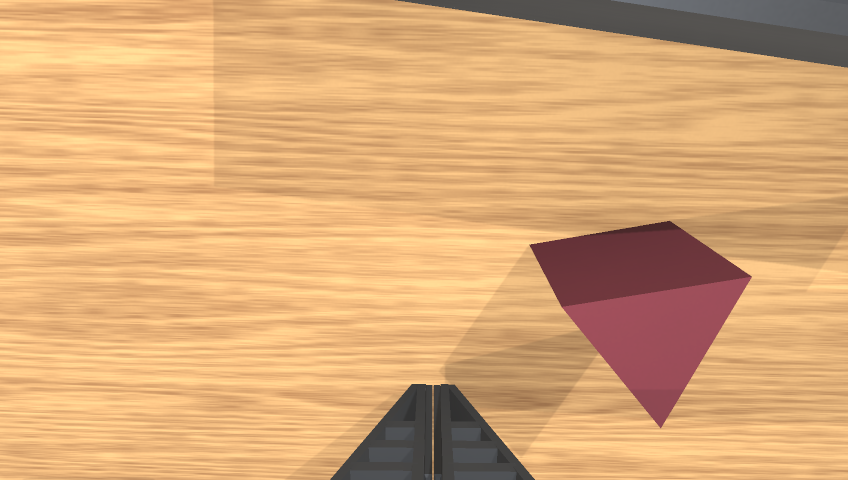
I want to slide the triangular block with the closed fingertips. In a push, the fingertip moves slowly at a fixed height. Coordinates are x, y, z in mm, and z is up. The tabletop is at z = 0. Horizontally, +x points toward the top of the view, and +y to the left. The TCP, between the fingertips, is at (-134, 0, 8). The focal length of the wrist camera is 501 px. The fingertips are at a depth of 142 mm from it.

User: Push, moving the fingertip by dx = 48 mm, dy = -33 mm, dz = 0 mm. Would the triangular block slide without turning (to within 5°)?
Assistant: No.
